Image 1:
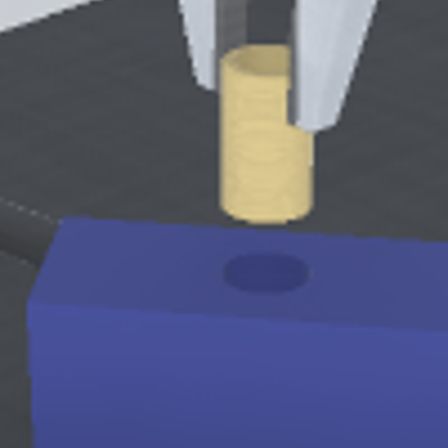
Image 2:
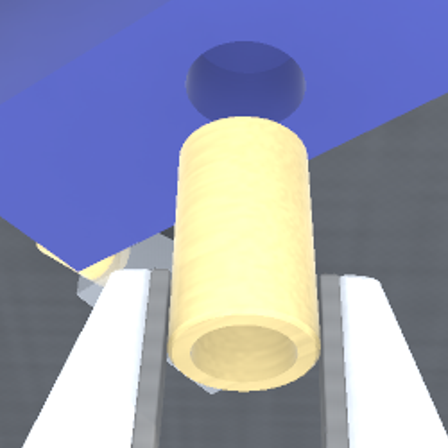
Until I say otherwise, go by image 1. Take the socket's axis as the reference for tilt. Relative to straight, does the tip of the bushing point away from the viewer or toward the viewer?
toward
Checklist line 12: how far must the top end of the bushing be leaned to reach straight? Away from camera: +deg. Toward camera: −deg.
-2°
